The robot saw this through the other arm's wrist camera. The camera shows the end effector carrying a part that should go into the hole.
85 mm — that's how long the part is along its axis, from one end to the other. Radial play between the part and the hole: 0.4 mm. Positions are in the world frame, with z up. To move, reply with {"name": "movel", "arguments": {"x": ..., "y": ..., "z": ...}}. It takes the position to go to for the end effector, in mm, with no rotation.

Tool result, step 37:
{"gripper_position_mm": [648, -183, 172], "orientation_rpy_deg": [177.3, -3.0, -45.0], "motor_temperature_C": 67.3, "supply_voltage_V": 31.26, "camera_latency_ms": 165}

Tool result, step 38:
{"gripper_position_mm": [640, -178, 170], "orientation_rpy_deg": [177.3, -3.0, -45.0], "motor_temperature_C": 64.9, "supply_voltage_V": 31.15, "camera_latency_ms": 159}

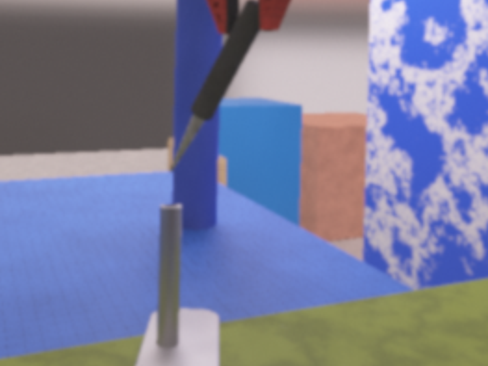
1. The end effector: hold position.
{"name": "movel", "arguments": {"x": 640, "y": -178, "z": 170}}
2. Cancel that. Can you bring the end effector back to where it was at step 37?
{"name": "movel", "arguments": {"x": 648, "y": -183, "z": 172}}
